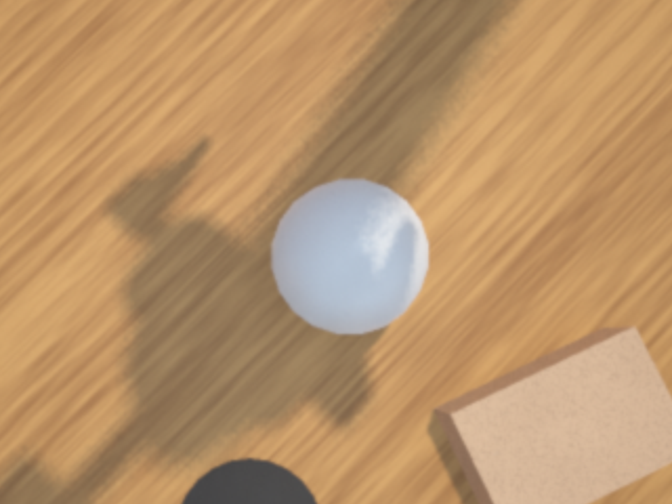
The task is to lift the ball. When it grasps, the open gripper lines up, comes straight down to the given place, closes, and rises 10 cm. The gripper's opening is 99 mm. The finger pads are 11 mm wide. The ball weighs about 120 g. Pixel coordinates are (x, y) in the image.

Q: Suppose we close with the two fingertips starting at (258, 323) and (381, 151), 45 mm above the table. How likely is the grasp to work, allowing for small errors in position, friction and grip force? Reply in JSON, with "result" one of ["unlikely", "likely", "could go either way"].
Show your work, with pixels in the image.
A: Way in: clear.
The fingers overlap it by 26 mm from their tips.
Width at the pads: 65 mm
Once gripped, the pads press on it about 20° from head-on.
Weight: about 120 g
Center of mass: (348, 257), 16 mm horizontally from the middle of where it's gripped
The pads can hold that.
Answer: {"result": "likely"}
